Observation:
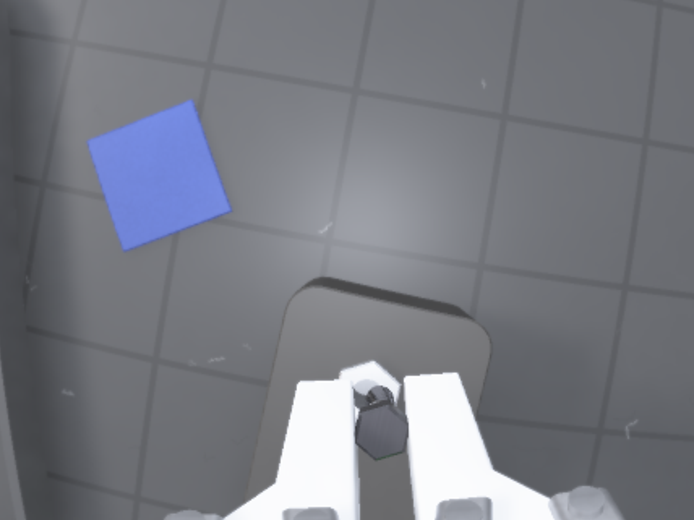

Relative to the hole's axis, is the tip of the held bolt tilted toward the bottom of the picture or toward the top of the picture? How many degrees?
0°
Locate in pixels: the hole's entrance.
(366, 395)
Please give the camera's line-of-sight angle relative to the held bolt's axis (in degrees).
12°
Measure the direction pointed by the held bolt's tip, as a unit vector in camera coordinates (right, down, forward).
[-0.05, 0.15, 0.99]
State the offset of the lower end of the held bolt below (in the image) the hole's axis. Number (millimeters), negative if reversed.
-0.4
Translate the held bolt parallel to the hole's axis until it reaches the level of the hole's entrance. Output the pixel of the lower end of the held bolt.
(379, 393)
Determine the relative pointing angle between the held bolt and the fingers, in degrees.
26°
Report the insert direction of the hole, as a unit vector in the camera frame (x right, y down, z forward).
[-0.05, 0.15, 0.99]
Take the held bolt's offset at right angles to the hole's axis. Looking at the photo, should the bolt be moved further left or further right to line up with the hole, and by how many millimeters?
Further left, 2.3 mm
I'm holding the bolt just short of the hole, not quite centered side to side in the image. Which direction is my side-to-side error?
Rightward.
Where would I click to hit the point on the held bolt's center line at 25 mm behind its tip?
(382, 432)
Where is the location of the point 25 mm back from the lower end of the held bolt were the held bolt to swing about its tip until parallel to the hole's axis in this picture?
(382, 432)
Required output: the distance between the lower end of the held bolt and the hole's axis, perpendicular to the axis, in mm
2.3 mm
